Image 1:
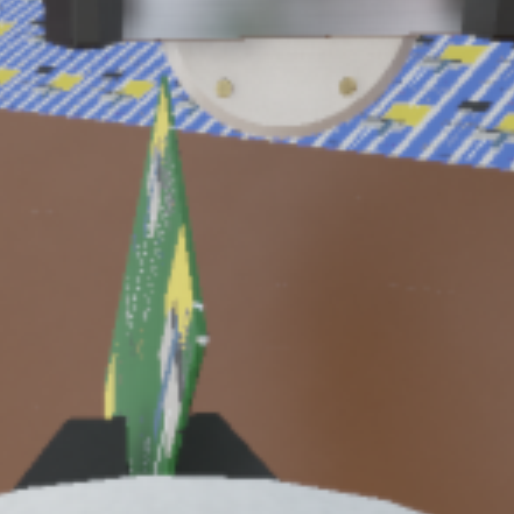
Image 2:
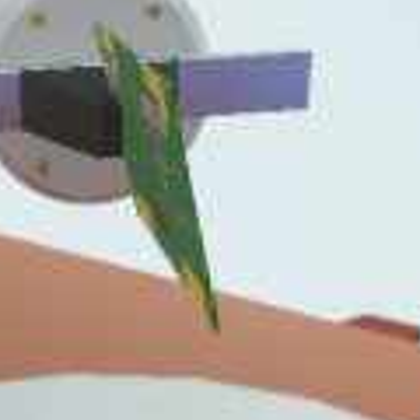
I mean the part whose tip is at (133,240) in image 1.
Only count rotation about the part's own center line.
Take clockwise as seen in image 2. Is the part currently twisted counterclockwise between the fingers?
Yes

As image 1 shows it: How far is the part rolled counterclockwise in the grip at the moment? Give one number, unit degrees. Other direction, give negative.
-12.3

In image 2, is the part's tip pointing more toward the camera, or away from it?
Toward

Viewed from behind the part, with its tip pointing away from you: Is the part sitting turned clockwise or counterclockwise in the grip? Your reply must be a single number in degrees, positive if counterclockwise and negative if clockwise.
-12.3
